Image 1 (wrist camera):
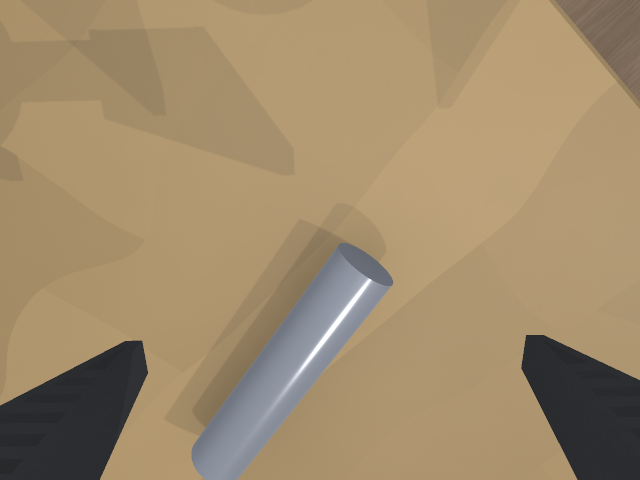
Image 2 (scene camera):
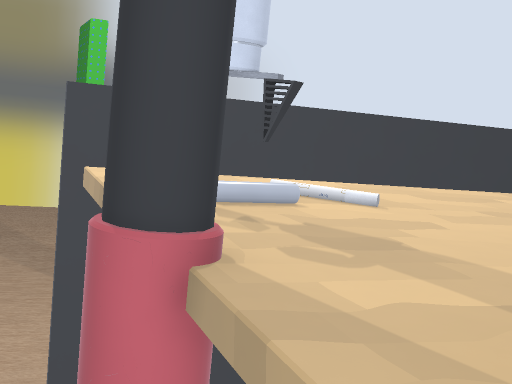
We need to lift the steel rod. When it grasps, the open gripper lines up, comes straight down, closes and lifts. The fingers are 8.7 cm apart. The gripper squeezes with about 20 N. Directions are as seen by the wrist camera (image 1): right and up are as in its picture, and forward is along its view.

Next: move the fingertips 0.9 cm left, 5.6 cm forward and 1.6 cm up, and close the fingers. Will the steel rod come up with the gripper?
No

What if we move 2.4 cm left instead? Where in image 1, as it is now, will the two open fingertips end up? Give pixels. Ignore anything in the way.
(39, 356) and (416, 351)

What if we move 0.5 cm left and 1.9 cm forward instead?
(153, 339) and (475, 335)

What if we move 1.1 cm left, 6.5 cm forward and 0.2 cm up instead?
(178, 308) and (416, 304)

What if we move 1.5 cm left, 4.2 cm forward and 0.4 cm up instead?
(145, 312) and (418, 308)
